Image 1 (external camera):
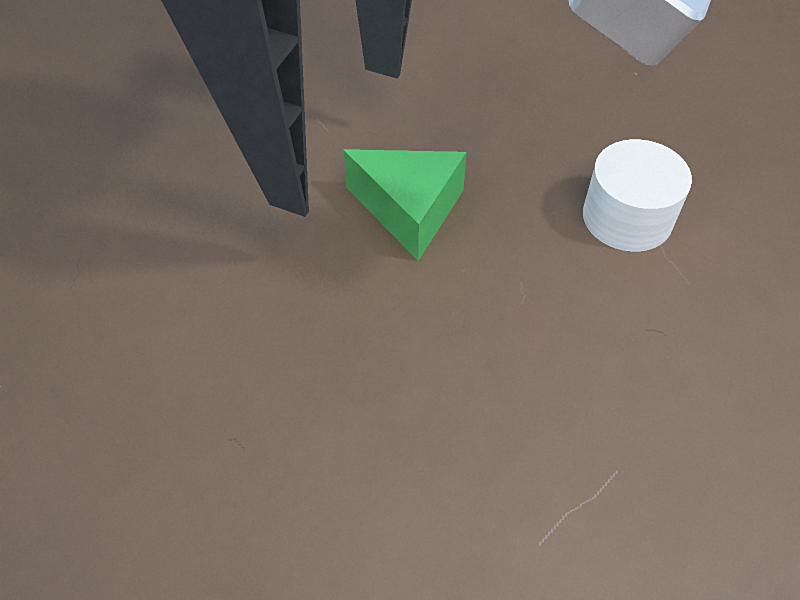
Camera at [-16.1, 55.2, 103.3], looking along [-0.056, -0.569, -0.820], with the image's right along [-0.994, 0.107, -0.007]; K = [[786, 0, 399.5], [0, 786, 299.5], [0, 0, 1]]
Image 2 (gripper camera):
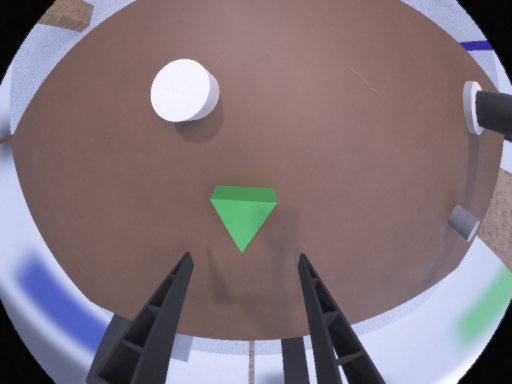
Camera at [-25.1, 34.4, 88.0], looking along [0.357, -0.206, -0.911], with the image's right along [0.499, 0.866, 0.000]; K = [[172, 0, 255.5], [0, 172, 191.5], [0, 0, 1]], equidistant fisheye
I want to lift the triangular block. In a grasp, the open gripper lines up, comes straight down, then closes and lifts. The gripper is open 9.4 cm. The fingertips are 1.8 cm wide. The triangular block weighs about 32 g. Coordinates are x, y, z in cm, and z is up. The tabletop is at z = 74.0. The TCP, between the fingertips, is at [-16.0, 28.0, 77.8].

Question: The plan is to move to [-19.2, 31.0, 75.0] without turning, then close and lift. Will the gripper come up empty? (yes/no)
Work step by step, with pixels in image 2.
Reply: Open fingertips: [203, 201] and [309, 201]
Their height above the table: 1.0 cm
Way in: clear.
The fingers overlap it by 1.7 cm from their tips.
Width at the pads: 4.7 cm
Once gripped, the pads press on it about 5° from head-on.
Weight: about 32 g
Center of mass: [243, 212], 1.0 cm horizontally from the middle of where it's gripped
The pads can hold that.
Answer: no

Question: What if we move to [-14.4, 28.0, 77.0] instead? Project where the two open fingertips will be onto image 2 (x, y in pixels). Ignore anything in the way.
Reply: [205, 263] and [303, 263]

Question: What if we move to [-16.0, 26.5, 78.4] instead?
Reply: [179, 267] and [284, 271]
